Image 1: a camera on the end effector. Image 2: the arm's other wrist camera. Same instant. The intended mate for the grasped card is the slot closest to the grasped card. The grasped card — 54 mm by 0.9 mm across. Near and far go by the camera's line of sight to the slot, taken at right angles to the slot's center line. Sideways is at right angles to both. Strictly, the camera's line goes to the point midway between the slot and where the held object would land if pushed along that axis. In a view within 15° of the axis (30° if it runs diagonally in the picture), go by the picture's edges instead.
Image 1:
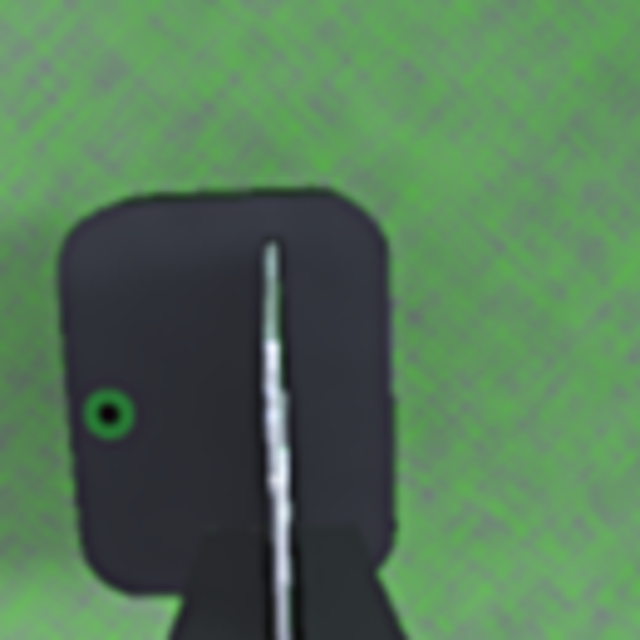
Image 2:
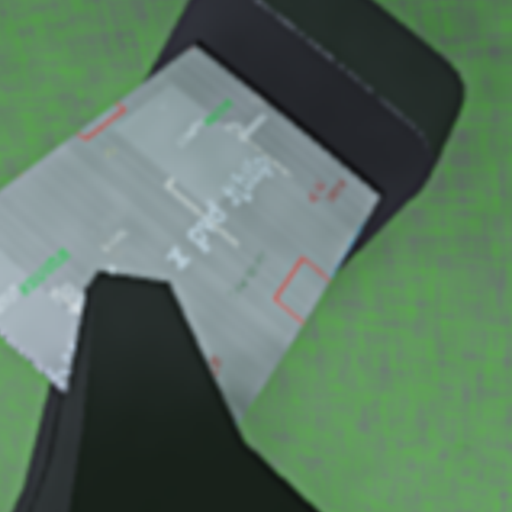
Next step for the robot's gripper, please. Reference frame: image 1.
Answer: It's lined up and straight, so slide it straight in.
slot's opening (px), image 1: (279, 407)
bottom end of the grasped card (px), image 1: (279, 409)
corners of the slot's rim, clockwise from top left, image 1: (265, 239), (279, 239), (293, 563), (280, 564)
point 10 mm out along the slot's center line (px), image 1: (280, 421)
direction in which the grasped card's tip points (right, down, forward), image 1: [-0.02, -0.18, 0.98]
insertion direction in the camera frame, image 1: [-0.02, -0.18, 0.98]
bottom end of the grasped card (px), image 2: (286, 120)
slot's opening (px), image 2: (289, 117)
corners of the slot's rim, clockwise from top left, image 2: (198, 39), (384, 192), (379, 198), (194, 46)
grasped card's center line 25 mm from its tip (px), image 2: (237, 174)
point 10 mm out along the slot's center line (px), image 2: (271, 136)
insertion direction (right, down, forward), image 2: [0.56, -0.46, 0.69]
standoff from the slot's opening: 2 mm
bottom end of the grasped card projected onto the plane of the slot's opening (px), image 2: (289, 117)
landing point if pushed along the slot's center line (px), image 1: (279, 407)
